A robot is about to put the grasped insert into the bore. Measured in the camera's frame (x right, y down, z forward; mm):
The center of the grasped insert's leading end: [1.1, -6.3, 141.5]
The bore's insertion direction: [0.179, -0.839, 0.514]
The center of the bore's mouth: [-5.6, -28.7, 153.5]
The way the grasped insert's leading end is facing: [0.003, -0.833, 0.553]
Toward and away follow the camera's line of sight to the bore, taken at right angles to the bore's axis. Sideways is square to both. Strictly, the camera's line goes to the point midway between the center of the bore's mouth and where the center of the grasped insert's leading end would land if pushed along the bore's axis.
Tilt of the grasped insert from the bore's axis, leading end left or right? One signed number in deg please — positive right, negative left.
-10
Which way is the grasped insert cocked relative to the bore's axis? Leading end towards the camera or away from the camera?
Away
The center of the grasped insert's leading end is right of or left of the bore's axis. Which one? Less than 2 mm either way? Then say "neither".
Right
